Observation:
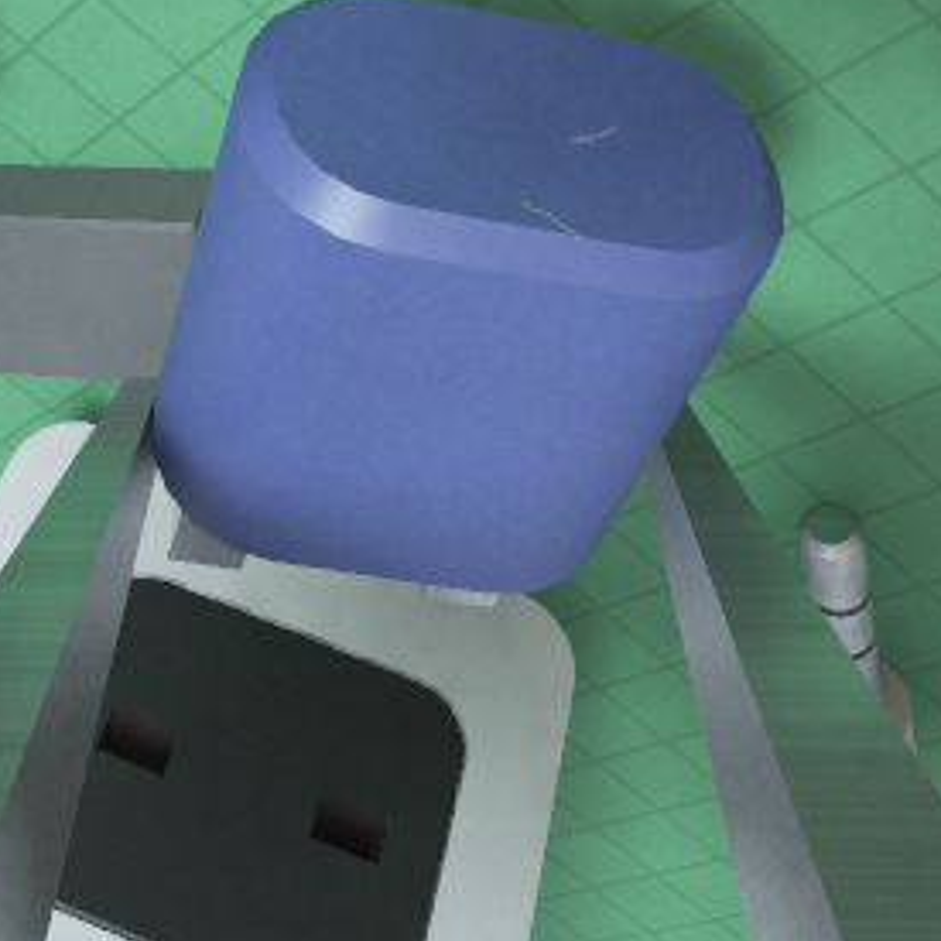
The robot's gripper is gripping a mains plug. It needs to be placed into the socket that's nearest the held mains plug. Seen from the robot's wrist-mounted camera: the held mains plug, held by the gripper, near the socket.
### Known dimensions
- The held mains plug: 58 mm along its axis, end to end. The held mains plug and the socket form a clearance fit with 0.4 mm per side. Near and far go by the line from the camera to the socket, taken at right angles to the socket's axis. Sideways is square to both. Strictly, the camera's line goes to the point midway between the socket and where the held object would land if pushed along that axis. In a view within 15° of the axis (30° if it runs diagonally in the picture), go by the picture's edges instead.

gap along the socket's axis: 34.1 mm

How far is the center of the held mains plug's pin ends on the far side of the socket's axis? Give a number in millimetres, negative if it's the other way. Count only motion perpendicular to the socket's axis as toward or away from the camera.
4.3
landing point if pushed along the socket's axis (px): x=257, y=738
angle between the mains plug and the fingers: 62°
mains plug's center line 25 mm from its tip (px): x=401, y=400
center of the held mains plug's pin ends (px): x=331, y=564

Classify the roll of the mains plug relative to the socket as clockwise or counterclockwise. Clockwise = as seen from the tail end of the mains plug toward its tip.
counterclockwise
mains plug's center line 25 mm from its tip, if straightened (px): x=401, y=400

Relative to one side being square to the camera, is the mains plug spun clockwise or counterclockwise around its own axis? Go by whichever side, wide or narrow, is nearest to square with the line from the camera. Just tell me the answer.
counterclockwise
